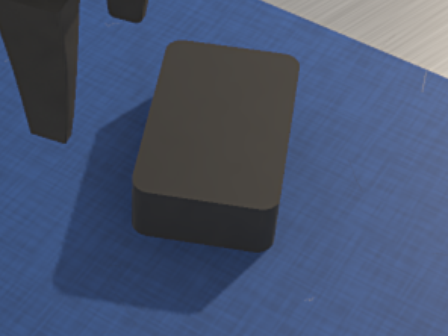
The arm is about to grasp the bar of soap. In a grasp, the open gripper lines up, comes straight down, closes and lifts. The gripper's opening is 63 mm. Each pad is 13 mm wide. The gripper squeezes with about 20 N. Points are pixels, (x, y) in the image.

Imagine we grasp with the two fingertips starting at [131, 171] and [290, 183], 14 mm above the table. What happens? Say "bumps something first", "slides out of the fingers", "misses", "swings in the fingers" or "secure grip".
secure grip
